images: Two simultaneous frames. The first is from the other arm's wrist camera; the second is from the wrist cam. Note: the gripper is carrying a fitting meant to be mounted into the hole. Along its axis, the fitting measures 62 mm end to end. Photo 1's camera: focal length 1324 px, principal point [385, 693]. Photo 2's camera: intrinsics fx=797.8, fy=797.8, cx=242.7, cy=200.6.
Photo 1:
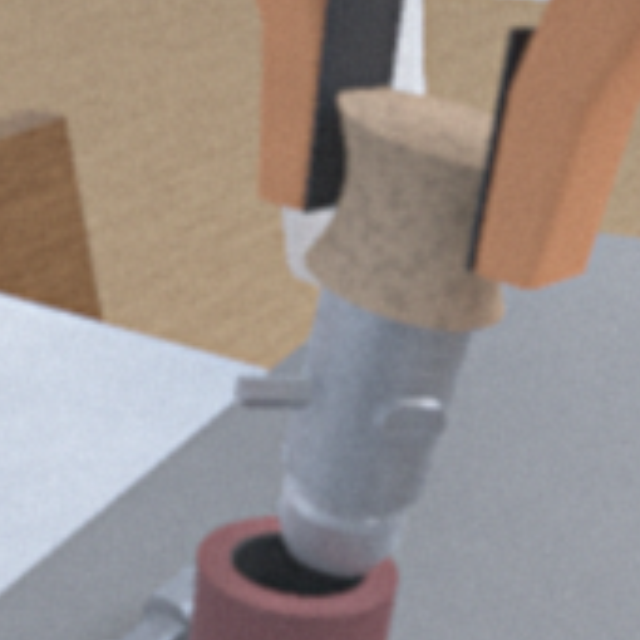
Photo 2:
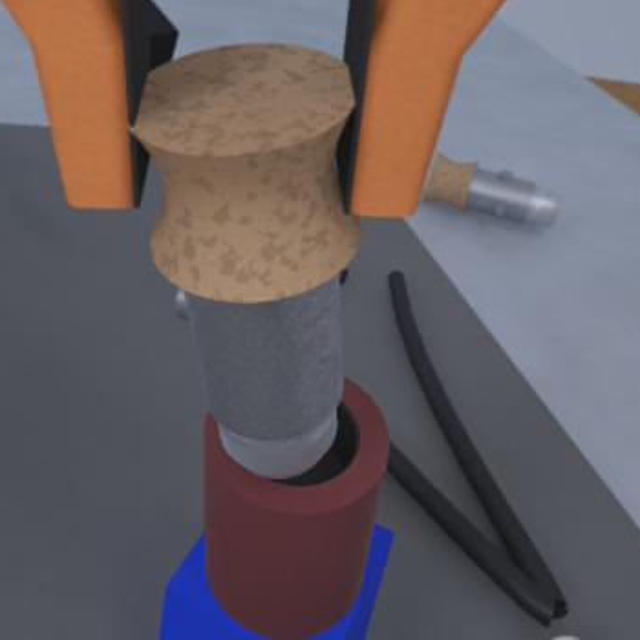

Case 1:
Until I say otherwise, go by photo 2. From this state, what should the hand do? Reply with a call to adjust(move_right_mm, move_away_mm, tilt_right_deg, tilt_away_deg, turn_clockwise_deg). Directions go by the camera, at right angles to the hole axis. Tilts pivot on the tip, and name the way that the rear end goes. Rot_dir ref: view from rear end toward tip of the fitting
adjust(2.6, 4.2, 7, 1, 0)
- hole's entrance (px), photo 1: [298, 563]
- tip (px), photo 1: [332, 547]
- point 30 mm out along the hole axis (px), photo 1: [324, 371]
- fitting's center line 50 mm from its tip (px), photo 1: [421, 222]
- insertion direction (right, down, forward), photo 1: [-0.15, 0.82, 0.55]
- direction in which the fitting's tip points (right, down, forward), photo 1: [-0.25, 0.76, 0.59]
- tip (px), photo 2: [279, 440]
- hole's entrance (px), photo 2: [296, 431]
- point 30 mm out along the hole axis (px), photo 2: [309, 294]
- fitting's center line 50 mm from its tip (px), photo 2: [249, 178]
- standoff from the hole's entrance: 2.6 mm
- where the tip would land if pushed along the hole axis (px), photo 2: [278, 450]
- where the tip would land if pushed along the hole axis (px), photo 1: [330, 562]
